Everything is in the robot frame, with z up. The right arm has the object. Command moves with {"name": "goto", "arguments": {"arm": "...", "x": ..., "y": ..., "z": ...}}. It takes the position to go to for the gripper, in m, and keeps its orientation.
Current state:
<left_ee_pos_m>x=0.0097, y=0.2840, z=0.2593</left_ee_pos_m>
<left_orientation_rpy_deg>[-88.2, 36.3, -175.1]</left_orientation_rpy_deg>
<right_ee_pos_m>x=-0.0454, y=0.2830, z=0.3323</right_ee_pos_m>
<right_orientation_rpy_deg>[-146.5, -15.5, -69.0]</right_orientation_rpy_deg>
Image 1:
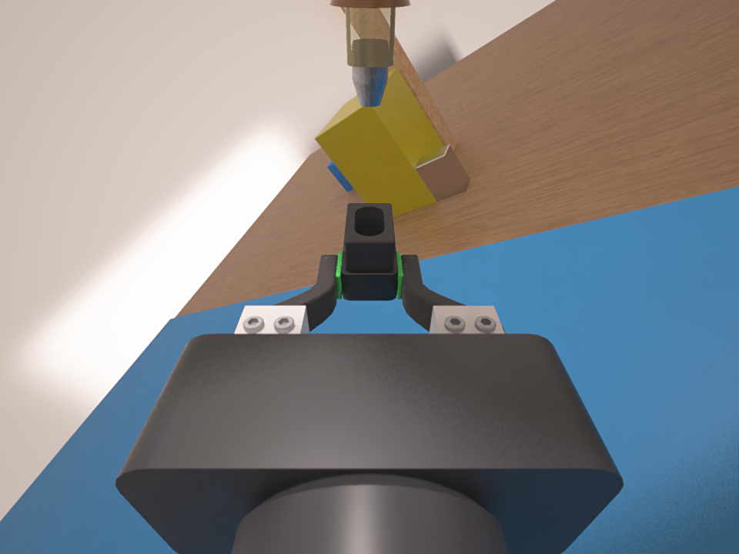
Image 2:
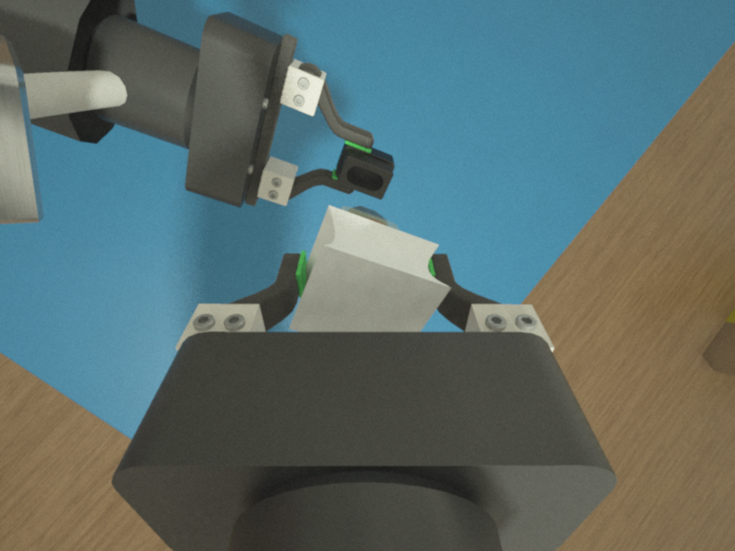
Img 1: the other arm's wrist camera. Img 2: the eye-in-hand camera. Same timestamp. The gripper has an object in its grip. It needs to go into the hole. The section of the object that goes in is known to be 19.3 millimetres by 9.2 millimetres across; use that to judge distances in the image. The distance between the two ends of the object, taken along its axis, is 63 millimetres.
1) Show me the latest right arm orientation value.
[-146.5, -15.5, -69.0]
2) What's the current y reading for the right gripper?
0.2830
